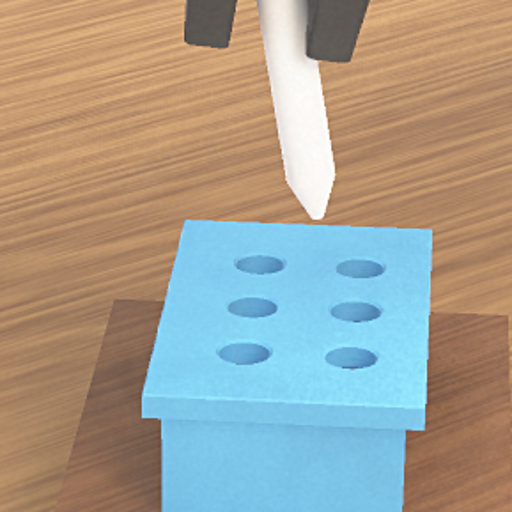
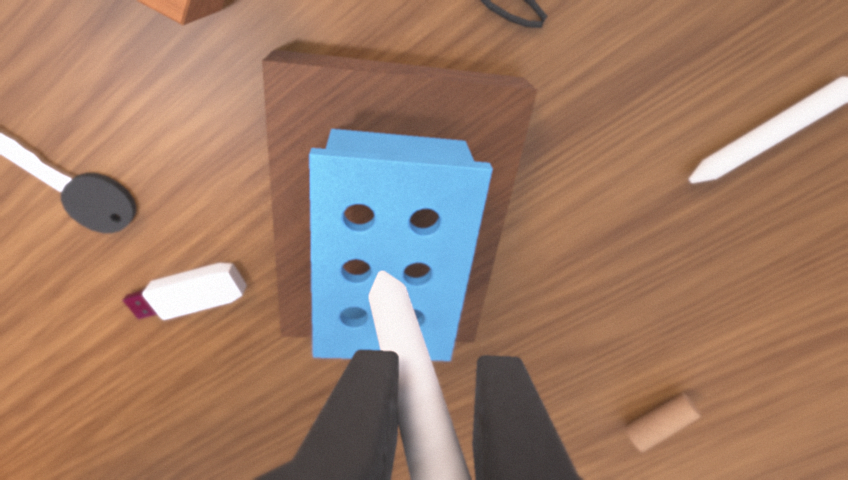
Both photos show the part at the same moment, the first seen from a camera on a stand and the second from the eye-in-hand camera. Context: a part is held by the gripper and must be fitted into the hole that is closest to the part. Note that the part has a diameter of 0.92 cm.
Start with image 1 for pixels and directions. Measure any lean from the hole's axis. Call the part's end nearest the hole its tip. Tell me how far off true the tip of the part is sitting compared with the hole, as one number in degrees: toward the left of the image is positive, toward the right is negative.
-10°
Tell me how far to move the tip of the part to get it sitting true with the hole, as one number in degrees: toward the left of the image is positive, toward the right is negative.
10°
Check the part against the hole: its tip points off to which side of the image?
Right
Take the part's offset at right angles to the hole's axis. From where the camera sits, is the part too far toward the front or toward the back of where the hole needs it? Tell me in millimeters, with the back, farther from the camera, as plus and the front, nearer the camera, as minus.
-1.1 mm
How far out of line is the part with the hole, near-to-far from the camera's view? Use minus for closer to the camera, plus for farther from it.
-1.1 mm
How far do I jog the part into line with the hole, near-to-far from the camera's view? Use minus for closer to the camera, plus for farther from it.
+1.1 mm
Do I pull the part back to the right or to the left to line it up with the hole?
right
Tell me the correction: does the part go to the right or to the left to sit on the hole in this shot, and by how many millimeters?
To the right, 7.1 millimeters
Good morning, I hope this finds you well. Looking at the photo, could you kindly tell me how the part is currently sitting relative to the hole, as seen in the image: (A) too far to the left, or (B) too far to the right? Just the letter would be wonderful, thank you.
A
